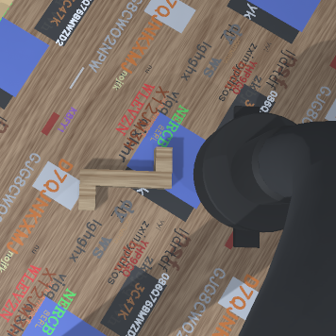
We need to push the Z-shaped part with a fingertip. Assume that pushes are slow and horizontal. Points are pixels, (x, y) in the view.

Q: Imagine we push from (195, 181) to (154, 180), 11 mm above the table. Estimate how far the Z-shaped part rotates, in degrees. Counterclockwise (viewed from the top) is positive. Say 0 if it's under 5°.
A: 0
